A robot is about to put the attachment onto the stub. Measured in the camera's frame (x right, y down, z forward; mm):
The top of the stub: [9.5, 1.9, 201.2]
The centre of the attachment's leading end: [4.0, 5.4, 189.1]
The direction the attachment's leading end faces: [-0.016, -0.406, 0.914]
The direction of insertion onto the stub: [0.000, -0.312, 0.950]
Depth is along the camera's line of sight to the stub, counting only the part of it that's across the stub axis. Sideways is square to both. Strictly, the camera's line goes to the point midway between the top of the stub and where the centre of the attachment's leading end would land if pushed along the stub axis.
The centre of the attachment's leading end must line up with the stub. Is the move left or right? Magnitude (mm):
5 mm right
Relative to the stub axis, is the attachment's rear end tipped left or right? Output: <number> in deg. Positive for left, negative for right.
0
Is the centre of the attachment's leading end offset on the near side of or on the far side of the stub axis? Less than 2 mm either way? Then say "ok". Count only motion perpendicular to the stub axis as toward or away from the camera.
ok
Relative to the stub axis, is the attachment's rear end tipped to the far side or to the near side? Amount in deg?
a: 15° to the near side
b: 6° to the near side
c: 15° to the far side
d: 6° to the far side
d
